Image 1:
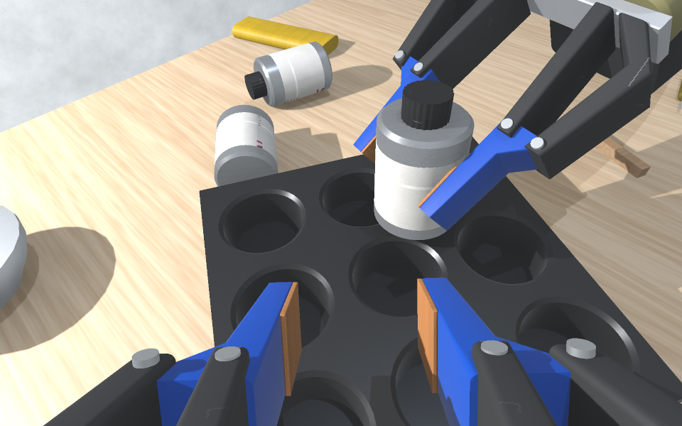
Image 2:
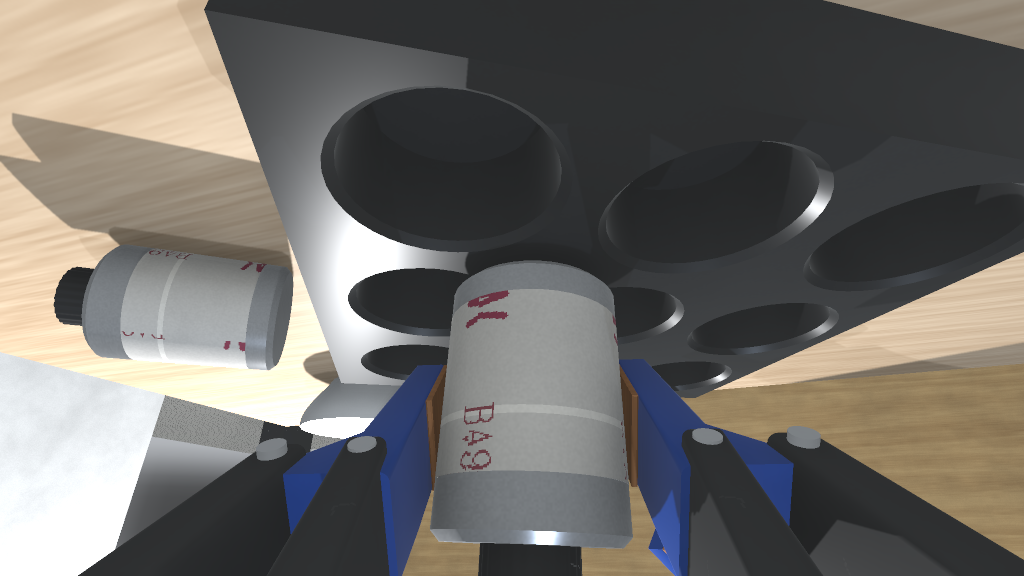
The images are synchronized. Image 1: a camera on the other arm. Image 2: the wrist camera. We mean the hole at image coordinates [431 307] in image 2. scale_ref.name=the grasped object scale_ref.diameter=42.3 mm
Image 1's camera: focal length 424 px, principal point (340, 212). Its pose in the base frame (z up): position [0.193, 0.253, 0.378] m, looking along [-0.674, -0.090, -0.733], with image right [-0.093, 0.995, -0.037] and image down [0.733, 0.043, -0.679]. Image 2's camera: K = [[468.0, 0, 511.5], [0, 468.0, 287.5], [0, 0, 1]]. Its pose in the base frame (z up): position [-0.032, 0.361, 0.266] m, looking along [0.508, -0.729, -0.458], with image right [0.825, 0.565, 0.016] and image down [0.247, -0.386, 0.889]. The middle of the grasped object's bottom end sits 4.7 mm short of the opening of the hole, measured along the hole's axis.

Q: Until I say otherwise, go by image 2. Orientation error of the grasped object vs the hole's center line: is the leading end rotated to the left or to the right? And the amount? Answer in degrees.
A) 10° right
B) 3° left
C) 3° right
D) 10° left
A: C
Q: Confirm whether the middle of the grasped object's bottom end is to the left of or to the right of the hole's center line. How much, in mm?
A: 29.1 mm right
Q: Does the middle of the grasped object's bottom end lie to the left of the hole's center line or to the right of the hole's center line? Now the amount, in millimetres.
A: 29.1 mm right
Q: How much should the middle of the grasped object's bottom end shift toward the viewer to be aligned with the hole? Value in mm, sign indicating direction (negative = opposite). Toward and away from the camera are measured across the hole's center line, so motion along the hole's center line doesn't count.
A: -16.9
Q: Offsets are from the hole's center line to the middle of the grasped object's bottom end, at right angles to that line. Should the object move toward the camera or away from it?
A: away
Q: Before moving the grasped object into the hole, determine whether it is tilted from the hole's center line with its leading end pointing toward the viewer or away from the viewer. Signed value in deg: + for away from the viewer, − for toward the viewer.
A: 2
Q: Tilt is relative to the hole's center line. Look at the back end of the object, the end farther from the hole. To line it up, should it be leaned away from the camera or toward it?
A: Away
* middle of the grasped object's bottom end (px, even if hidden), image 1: (413, 213)
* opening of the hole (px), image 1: (360, 195)
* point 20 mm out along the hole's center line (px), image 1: (360, 169)
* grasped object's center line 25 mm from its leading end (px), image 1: (418, 176)
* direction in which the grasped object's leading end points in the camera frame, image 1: [0.03, 0.72, 0.69]
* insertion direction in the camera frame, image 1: [0.04, 0.68, 0.73]
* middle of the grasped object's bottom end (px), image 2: (533, 298)
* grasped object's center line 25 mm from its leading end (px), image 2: (532, 389)
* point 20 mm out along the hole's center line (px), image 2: (426, 371)
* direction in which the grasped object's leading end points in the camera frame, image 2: [0.03, -0.87, 0.49]
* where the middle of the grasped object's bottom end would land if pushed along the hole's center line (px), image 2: (532, 283)
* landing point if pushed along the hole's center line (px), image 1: (413, 219)
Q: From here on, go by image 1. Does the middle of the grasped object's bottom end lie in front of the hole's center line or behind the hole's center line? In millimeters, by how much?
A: 15.9 mm in front
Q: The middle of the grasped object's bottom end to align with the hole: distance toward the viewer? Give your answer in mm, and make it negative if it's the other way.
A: -15.9
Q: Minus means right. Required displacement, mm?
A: 29.6 mm
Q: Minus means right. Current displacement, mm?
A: -29.6 mm
